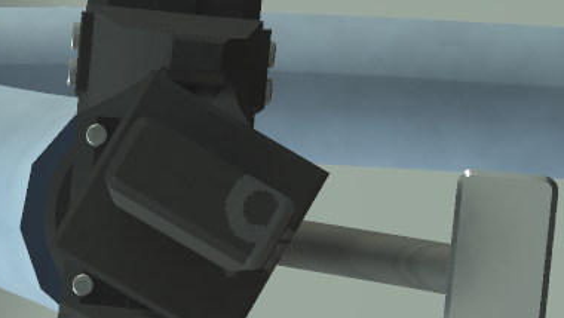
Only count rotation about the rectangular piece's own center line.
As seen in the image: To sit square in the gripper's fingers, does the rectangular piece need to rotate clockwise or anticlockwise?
anticlockwise

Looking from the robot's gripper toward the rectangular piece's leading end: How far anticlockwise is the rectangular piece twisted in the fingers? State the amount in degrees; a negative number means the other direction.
25

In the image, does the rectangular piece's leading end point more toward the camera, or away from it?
toward
